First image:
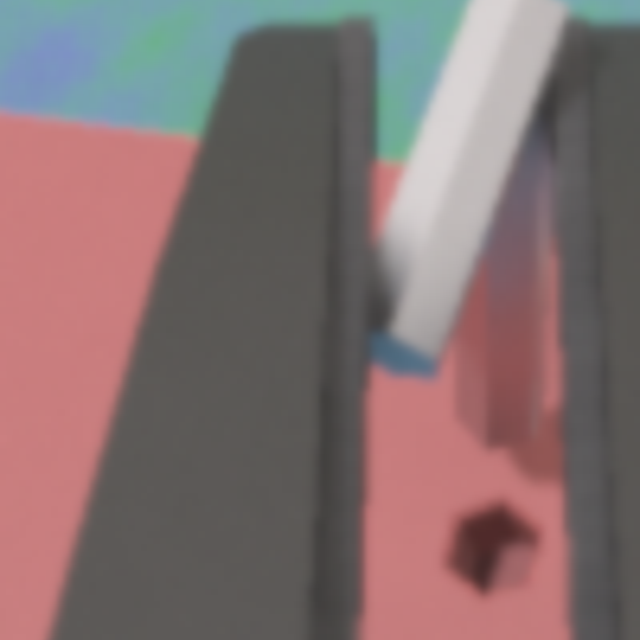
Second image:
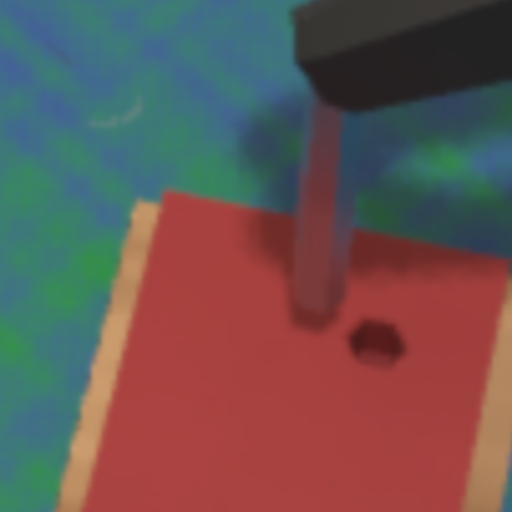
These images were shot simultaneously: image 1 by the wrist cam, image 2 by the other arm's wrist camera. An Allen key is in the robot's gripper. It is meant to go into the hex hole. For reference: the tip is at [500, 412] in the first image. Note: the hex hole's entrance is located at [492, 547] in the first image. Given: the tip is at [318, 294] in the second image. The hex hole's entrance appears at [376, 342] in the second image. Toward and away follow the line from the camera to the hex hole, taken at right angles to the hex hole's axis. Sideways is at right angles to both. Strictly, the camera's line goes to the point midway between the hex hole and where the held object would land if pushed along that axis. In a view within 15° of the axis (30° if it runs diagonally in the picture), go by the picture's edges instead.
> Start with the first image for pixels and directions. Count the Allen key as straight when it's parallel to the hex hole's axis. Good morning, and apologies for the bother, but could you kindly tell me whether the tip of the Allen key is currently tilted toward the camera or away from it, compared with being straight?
Away

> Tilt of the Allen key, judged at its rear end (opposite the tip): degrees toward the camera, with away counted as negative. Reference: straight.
5°
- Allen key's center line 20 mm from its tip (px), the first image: [504, 198]
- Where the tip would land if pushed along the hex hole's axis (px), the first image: [518, 451]

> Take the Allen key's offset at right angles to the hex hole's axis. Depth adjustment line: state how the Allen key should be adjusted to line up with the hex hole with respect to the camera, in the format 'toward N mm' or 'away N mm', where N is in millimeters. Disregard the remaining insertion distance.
toward 3.1 mm

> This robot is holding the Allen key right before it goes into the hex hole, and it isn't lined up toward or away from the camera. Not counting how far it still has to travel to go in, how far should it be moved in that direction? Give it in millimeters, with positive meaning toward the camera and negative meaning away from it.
+3.1 mm

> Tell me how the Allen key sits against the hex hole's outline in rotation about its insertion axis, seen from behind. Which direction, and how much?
Clockwise, 7 degrees

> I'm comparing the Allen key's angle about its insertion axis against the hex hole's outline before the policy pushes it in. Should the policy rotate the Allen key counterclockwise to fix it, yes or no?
Yes.
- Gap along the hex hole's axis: 4.0 mm
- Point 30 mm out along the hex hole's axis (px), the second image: [409, 62]
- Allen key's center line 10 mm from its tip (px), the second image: [328, 182]

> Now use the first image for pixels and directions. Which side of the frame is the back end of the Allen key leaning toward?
Right

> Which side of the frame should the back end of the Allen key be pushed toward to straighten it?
Left
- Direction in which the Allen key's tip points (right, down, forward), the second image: [-0.13, 0.54, 0.83]
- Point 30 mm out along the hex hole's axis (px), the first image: [332, 222]
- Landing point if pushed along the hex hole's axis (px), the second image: [316, 327]

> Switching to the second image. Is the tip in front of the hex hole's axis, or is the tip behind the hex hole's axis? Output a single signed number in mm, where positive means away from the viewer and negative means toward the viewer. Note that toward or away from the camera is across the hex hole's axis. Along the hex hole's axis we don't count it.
0.6

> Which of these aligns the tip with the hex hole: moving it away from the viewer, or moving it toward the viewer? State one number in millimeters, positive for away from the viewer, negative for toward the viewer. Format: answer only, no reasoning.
-0.6

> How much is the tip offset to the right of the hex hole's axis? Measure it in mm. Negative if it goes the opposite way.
-3.9

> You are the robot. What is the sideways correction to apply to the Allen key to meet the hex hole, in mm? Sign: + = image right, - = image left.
+3.9 mm
